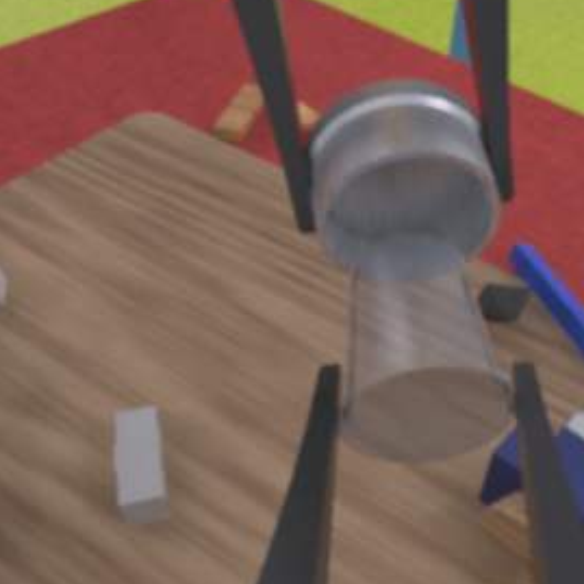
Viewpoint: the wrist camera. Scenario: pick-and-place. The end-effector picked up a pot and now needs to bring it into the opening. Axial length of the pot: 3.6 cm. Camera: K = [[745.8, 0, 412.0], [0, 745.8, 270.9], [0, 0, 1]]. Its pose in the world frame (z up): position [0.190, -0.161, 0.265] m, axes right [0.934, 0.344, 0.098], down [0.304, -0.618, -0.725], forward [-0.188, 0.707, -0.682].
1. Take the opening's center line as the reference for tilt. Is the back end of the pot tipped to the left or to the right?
left
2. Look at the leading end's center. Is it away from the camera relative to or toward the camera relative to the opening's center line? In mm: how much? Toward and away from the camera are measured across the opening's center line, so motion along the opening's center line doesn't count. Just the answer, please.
away, 8.1 mm
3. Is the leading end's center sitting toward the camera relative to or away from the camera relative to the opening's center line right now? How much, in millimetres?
away, 8.1 mm
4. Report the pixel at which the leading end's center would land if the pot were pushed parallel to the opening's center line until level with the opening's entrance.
(402, 251)
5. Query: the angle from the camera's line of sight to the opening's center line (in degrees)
45.2 degrees
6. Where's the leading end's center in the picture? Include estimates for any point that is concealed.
(407, 274)
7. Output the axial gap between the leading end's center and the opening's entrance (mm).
7.1 mm
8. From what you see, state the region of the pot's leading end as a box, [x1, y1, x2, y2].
[349, 233, 464, 311]
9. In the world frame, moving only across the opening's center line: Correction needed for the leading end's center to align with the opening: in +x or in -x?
+x
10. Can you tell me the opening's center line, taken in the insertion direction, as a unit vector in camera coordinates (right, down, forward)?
[-0.15, -0.74, 0.66]
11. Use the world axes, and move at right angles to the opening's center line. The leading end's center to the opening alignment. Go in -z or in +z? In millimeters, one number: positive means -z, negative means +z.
-8.5
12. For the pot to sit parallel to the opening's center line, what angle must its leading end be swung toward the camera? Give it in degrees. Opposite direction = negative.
+0.6
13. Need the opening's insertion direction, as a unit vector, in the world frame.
[-0.49, 0.87, 0.07]
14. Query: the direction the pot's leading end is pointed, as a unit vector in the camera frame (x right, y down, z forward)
[-0.11, -0.74, 0.67]
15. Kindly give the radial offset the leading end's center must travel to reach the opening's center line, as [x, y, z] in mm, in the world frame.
[0.9, -0.2, 8.5]
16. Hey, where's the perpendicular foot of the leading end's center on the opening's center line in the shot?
(414, 247)
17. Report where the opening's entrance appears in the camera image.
(409, 224)
